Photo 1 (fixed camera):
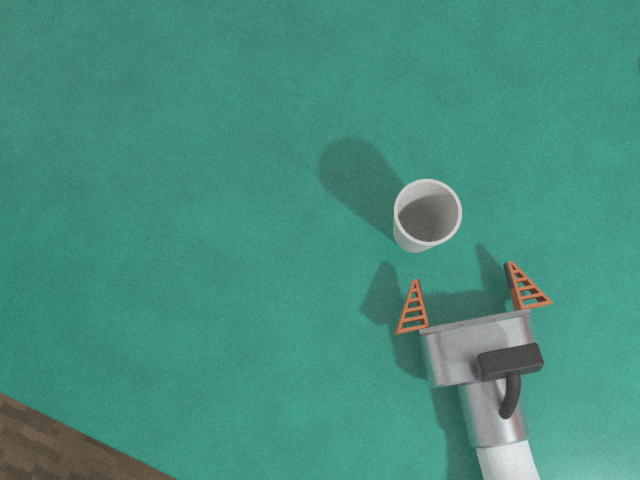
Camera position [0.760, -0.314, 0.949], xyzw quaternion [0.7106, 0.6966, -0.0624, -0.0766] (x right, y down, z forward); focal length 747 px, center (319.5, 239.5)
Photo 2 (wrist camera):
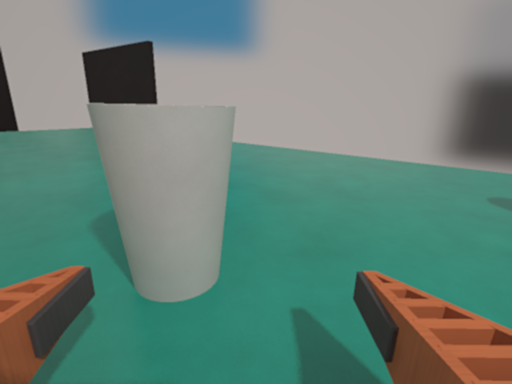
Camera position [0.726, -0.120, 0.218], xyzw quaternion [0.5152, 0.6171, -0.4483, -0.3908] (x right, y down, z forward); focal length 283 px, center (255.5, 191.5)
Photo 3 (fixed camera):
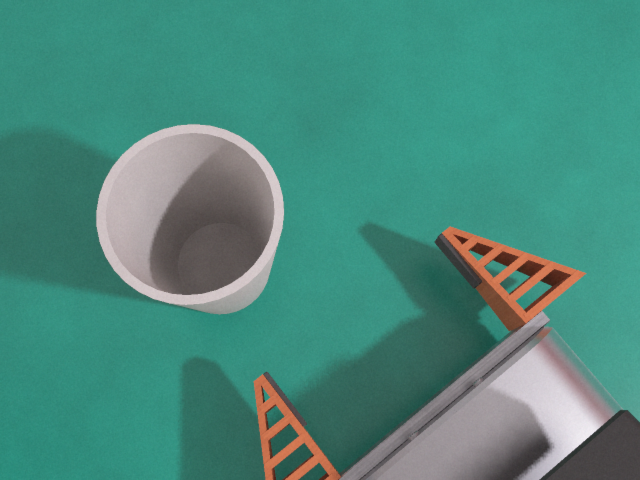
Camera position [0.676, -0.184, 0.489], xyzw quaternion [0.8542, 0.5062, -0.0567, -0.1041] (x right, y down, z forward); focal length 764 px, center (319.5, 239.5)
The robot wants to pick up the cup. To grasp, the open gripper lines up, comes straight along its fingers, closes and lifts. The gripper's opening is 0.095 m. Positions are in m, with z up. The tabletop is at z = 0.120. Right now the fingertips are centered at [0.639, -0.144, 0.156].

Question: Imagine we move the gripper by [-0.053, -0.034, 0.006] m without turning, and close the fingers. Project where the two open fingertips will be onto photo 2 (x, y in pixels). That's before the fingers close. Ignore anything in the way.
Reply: [104, 207] and [276, 211]

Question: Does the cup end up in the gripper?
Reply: Yes.
